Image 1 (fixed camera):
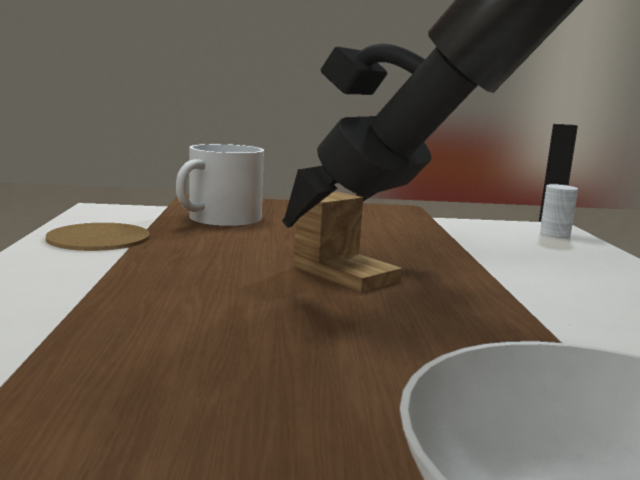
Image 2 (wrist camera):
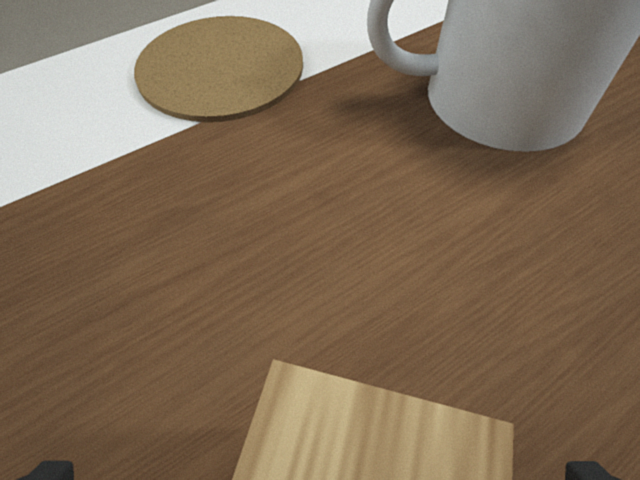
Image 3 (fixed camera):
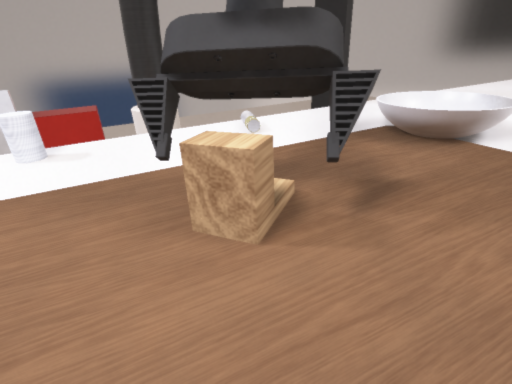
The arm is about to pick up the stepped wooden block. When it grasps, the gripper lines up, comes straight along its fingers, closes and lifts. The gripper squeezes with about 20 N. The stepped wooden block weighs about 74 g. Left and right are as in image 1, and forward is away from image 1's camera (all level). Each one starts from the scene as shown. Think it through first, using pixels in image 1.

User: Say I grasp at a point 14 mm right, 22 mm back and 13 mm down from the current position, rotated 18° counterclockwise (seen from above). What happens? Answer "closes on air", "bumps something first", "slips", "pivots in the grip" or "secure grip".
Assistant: Open fingertips: [325, 250] and [350, 222]
Their height above the table: 36 mm
Way in: clear.
The fingers overlap it by 20 mm from their tips.
They meet a corner or a slope.
That's too steep for friction to hold.
Answer: slips

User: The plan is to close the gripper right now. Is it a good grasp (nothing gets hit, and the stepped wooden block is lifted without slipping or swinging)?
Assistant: Open fingertips: [289, 222] and [351, 205]
Their height above the table: 50 mm
Way in: clear.
The fingers overlap it by 19 mm from their tips.
Width at the pads: 52 mm
Once gripped, the pads press on it about 5° from head-on.
Weight: about 74 g
Center of mass: [335, 240]
The pads can hold that.
Answer: Yes.

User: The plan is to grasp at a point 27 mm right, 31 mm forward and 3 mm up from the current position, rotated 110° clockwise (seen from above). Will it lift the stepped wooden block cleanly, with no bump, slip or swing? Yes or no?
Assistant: Open fingertips: [317, 194] and [393, 215]
Their height above the table: 53 mm
Way in: clear.
The fingers overlap it by 15 mm from their tips.
Width at the pads: 30 mm
Once gripped, the pads press on it head-on.
Weight: about 74 g
Center of mass: [335, 240]
The pads can hold that.
Answer: Yes

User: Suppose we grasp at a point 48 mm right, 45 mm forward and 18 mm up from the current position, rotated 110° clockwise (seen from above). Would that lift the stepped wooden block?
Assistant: Open fingertips: [340, 178] and [417, 197]
Their height above the table: 67 mm
Way in: clear.
Between the pads: nothing. They close 24 mm to the side of it.
Answer: No
